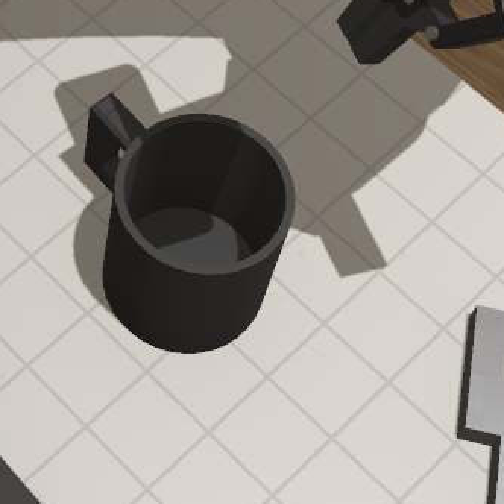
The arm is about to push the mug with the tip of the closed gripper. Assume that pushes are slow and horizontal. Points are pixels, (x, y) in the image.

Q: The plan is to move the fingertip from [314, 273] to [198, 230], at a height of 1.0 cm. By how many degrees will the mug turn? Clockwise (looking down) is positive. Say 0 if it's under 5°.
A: -23

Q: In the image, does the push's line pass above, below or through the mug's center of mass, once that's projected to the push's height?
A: Above it
